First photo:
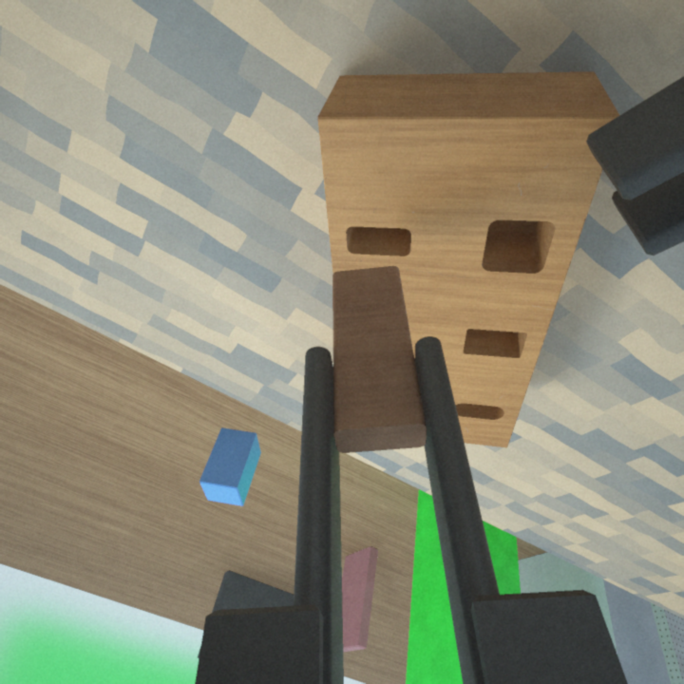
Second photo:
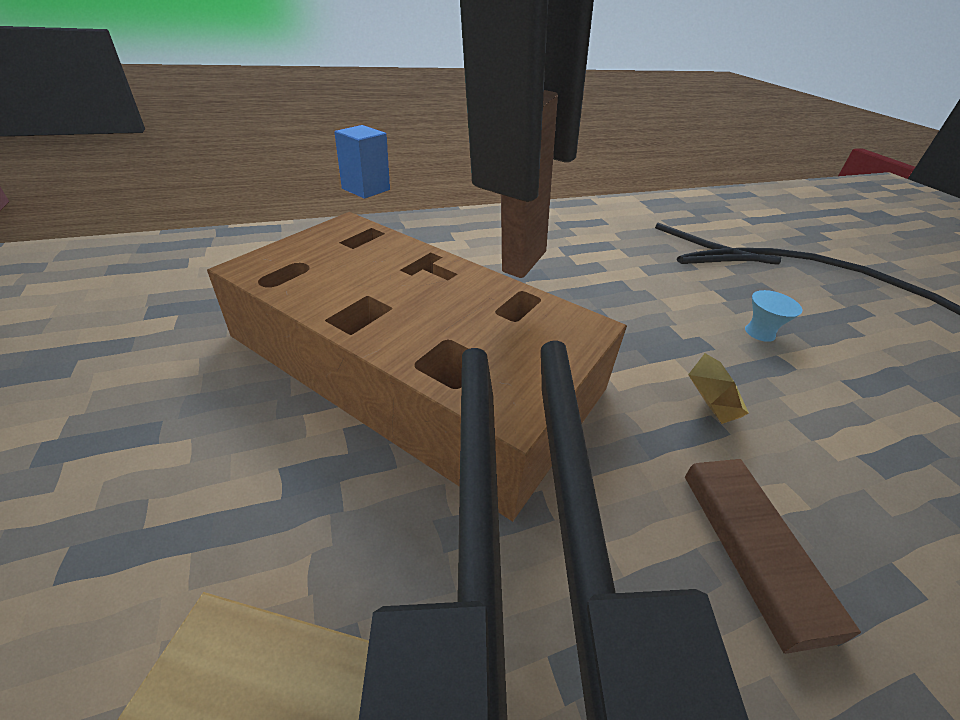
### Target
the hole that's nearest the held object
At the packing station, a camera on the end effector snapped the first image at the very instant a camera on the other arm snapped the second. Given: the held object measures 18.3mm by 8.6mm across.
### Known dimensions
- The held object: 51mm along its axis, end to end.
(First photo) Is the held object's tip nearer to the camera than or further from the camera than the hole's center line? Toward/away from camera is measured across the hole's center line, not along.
further
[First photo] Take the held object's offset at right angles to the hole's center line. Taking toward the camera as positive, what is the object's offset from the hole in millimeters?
-1 mm
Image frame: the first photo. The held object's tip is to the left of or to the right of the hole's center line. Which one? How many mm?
left, 1 mm
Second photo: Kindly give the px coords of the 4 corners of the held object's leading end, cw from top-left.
x=526, y=242, x=548, y=249, x=522, y=279, x=500, y=271
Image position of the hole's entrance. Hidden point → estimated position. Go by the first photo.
x=378, y=241
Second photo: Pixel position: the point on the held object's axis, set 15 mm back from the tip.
x=525, y=222
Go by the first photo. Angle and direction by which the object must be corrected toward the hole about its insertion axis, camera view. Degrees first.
2° clockwise
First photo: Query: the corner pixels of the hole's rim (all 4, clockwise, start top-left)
x=345, y=226, x=411, y=228, x=410, y=256, x=347, y=253
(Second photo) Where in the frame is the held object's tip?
x=524, y=259
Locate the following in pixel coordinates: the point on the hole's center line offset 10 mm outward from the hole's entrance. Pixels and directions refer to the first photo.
x=374, y=261
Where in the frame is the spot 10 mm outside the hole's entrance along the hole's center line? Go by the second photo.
x=521, y=282
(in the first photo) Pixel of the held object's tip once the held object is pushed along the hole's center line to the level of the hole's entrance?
x=374, y=243
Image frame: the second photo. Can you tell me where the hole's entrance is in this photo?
x=518, y=305
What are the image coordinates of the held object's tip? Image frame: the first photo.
x=366, y=280
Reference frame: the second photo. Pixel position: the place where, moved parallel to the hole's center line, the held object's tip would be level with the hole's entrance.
x=518, y=303
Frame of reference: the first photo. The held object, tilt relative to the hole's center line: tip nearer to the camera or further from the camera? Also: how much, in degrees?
further, 2°
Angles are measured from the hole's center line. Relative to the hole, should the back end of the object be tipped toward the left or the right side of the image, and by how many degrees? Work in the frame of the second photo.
Toward the right side, 5 degrees
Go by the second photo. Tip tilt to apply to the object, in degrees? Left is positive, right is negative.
+5°
